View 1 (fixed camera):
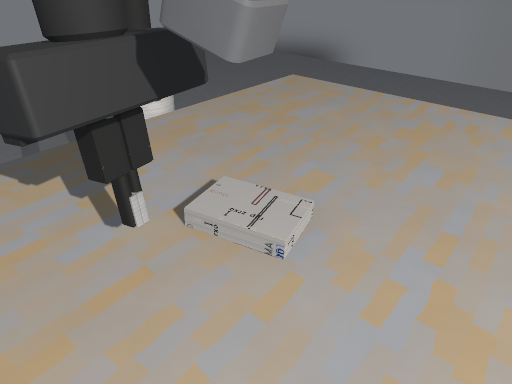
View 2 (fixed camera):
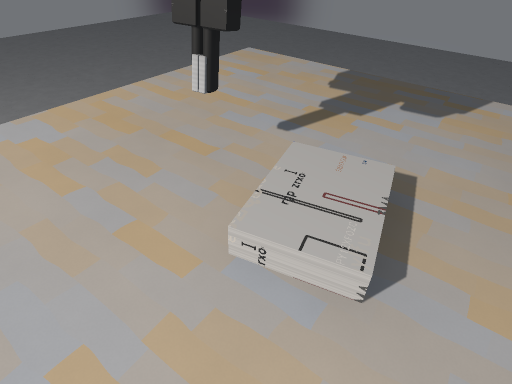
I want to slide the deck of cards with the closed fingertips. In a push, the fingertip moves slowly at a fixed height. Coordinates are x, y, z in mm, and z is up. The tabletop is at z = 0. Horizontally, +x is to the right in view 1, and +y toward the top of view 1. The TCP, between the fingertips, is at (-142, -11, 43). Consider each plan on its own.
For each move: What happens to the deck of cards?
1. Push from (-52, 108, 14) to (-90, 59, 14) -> It slides, and turns counterclockwise by about 35° (seen from above).
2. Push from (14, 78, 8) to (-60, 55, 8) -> It slides, and turns clockwise by about 15° (seen from above).
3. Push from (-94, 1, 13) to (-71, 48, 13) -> It slides along with almost no turn.
